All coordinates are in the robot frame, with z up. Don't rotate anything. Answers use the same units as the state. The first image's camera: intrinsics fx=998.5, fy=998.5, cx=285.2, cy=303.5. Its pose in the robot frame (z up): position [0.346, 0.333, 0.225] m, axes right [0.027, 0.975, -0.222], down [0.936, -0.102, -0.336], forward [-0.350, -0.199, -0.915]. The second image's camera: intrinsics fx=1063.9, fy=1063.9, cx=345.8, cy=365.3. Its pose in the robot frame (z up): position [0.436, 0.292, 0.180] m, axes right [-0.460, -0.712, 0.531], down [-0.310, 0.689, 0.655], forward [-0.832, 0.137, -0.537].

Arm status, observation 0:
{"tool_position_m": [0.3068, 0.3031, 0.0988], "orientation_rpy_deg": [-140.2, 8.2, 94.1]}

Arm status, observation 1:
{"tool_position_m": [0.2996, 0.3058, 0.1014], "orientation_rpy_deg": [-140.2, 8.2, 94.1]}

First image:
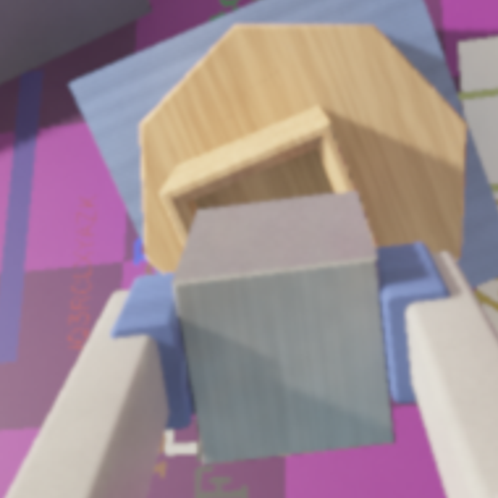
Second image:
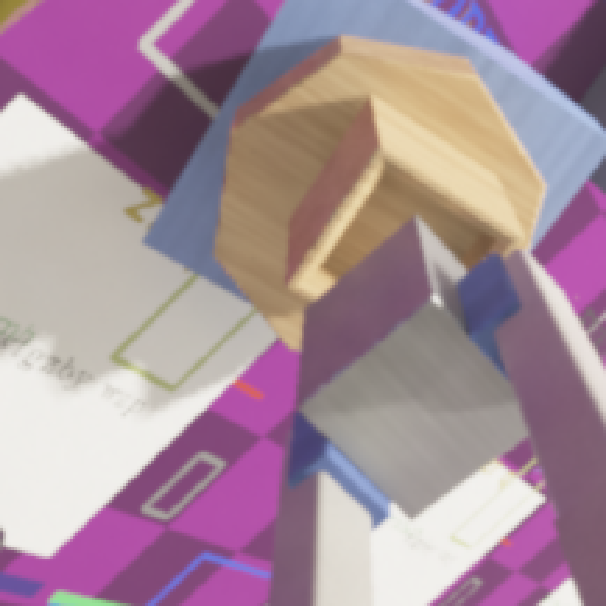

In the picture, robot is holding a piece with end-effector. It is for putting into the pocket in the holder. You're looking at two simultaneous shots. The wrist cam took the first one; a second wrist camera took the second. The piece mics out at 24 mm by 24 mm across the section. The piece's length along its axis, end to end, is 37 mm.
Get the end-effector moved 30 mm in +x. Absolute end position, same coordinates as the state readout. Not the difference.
[0.3296, 0.3058, 0.1014]
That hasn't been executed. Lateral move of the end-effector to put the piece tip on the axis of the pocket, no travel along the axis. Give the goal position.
[0.2990, 0.3050, 0.1020]
